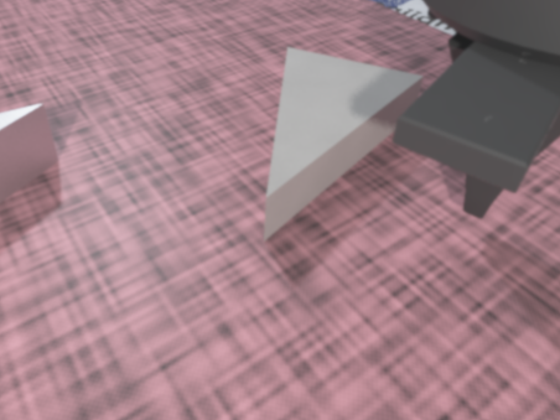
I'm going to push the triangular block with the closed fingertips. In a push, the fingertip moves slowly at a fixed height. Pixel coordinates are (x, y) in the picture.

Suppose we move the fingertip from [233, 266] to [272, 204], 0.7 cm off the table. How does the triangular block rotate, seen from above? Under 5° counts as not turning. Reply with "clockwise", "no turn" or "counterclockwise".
no turn
